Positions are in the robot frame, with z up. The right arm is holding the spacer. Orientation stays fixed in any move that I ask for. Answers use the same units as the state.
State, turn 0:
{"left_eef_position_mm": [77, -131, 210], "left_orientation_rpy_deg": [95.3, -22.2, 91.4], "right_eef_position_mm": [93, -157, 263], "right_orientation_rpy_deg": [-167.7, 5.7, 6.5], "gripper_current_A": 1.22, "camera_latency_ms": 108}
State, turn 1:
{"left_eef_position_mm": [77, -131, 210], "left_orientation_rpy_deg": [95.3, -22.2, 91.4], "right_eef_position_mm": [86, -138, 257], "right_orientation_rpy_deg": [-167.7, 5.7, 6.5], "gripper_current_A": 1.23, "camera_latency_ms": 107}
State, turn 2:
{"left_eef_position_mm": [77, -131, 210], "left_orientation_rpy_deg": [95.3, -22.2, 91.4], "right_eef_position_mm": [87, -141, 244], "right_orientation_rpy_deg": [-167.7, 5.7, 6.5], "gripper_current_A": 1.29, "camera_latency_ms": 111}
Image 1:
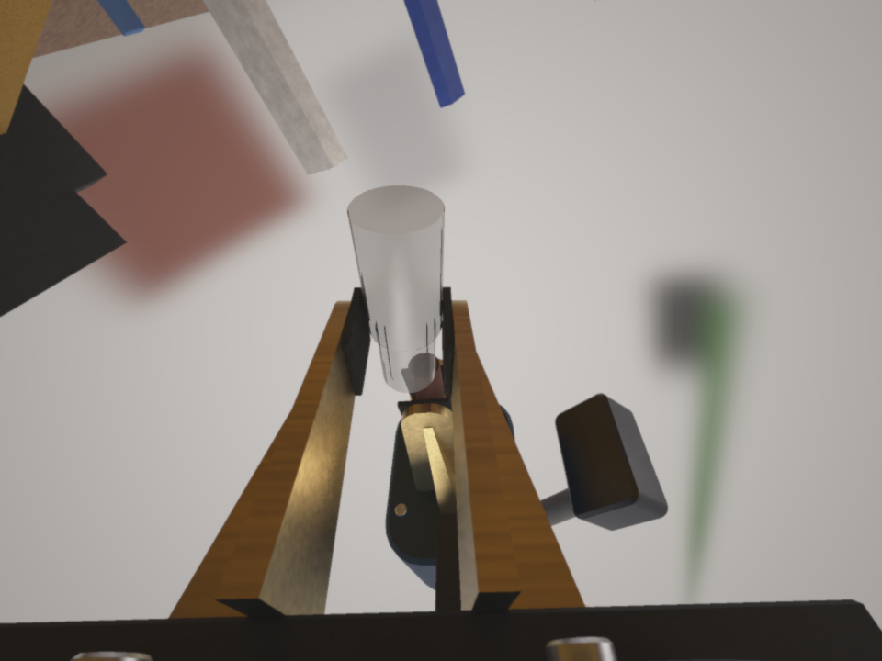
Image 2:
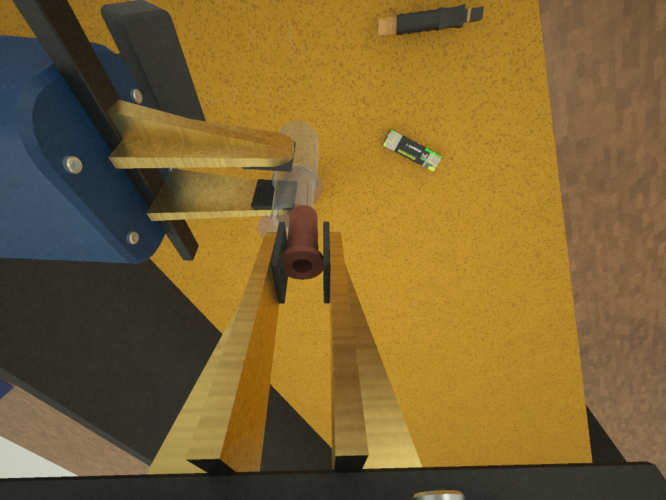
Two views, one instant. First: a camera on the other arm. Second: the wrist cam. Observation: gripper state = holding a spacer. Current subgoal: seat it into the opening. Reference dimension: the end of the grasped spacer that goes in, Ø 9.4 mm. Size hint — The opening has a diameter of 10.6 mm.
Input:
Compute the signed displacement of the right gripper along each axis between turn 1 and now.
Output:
[1, -3, -13]

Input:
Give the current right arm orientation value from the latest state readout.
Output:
[-167.7, 5.7, 6.5]
